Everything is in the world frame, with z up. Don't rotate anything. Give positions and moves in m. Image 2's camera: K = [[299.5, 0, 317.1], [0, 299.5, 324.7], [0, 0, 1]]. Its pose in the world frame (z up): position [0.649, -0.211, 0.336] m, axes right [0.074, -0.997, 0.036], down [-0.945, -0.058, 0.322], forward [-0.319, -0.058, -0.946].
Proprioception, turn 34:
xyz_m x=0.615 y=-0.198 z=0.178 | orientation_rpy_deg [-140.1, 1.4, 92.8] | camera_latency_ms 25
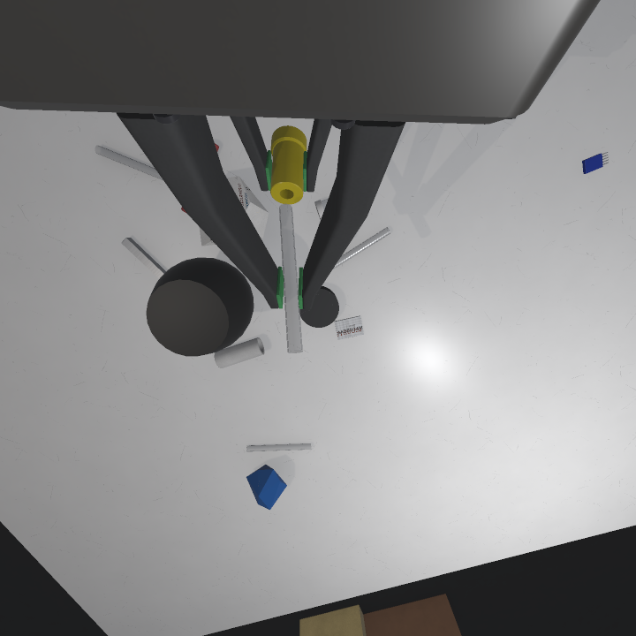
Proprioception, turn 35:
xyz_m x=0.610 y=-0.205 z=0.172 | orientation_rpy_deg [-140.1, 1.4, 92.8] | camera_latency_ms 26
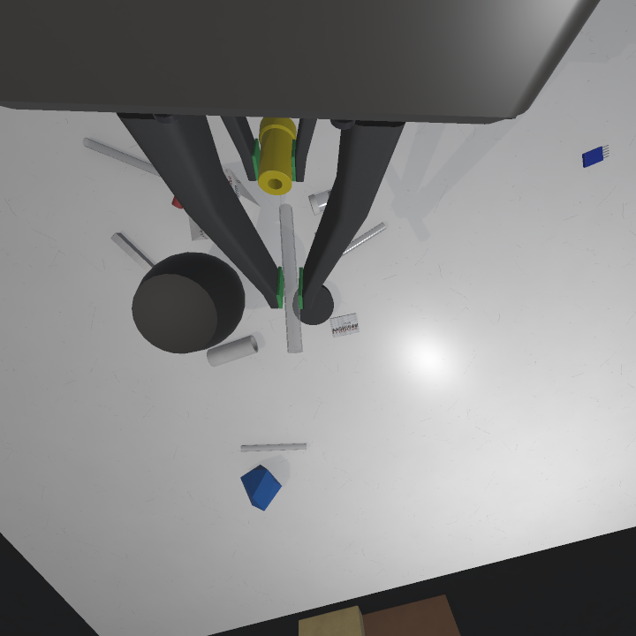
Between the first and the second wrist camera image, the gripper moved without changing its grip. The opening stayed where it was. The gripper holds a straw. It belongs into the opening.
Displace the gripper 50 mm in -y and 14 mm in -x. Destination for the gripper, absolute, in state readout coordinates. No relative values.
x=0.596 y=-0.255 z=0.172
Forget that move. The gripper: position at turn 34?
x=0.615 y=-0.198 z=0.178
